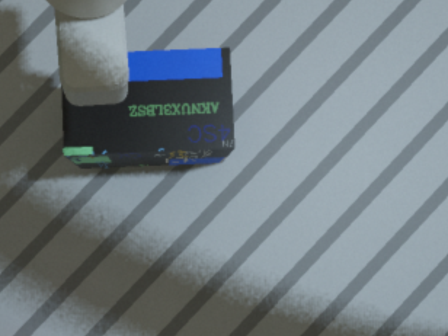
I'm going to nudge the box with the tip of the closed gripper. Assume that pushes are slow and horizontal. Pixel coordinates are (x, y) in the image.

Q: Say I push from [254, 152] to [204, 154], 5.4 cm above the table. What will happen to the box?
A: It slides, and turns clockwise by about 10° (seen from above).

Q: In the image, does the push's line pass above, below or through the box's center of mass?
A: Below it

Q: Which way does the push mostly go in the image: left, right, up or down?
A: left
